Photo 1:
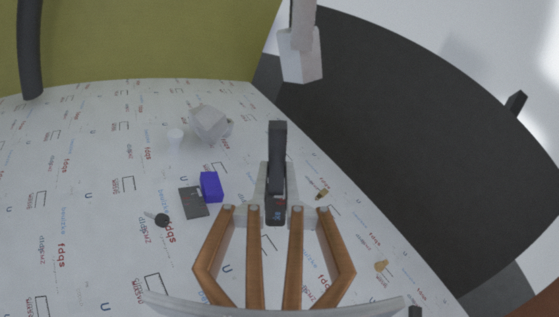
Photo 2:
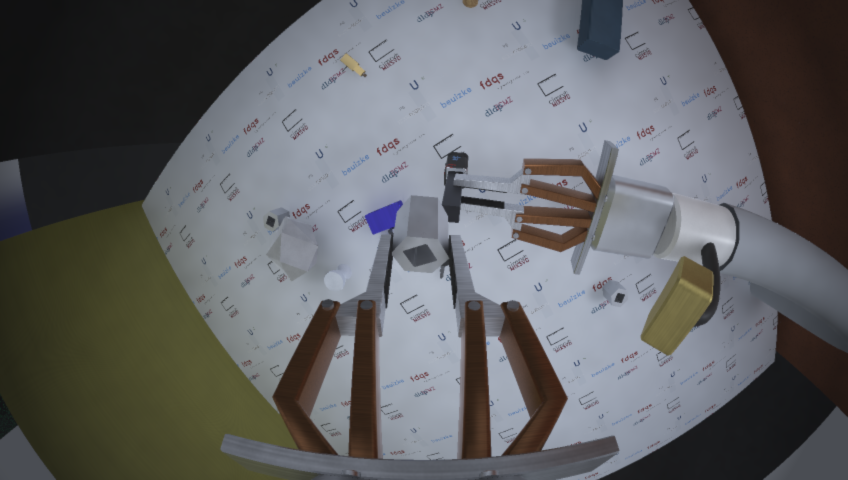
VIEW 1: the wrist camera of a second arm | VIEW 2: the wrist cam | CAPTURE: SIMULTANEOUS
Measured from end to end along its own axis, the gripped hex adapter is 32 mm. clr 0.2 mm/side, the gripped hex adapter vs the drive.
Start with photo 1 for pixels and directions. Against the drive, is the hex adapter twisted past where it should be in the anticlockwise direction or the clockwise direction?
anticlockwise
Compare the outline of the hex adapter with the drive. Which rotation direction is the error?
Counterclockwise
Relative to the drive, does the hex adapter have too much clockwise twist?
No.
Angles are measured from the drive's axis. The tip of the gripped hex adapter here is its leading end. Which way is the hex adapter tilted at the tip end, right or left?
Right
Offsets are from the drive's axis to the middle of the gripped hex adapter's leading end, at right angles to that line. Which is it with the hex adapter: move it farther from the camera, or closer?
Move it closer to the camera, 15.4 mm.
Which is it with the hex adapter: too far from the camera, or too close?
Too far from the camera, 15.4 mm.
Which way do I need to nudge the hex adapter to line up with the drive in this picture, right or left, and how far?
Left, 15.0 mm
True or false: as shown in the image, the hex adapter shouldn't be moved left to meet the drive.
False
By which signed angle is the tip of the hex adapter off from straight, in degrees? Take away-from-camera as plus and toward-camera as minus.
+7°
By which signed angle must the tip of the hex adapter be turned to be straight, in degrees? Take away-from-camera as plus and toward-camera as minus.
-7°
